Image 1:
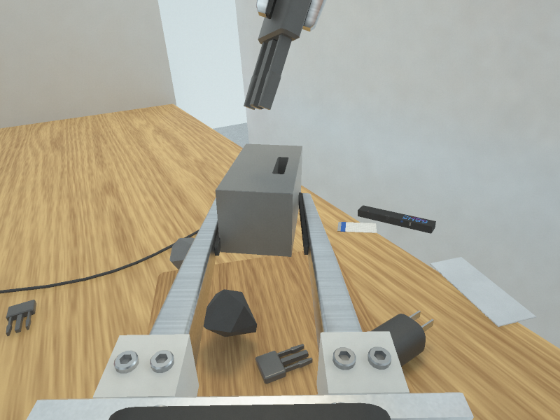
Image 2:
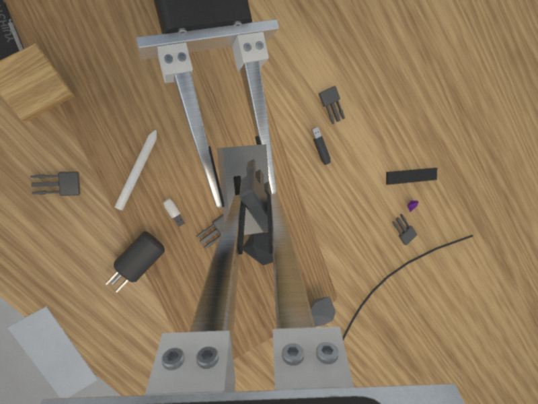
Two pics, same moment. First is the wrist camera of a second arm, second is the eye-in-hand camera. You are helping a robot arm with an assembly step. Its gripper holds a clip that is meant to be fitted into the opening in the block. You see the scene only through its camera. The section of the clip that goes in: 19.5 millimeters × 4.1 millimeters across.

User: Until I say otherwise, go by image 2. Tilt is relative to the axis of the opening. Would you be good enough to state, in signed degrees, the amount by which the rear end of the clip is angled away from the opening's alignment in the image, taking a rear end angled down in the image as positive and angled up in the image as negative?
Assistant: +22°
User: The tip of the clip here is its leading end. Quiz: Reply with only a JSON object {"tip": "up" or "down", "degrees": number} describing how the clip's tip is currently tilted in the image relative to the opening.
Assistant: {"tip": "up", "degrees": 22}
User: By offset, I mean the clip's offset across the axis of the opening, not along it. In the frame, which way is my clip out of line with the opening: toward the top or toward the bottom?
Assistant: top
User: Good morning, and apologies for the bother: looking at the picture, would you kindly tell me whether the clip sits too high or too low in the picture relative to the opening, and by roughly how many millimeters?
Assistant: Too high, by 12.9 mm
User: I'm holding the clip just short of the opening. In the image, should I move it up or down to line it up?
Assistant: down
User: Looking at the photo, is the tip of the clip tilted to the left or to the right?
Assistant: To the right.
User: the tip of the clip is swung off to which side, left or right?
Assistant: right
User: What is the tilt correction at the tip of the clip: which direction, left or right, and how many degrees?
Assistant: Left, 13°
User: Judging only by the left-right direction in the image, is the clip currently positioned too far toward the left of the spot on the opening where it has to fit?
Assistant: No
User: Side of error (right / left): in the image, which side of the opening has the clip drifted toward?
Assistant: Right
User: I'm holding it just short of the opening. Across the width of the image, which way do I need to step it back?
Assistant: To the left.
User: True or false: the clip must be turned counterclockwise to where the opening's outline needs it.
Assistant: False
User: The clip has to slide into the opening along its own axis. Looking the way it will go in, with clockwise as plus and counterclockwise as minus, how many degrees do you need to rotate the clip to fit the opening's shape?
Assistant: +28°
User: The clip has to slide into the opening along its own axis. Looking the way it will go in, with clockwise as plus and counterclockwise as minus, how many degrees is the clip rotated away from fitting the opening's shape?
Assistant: -28°
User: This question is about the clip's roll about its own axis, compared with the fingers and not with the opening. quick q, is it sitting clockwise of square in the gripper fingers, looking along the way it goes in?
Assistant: no
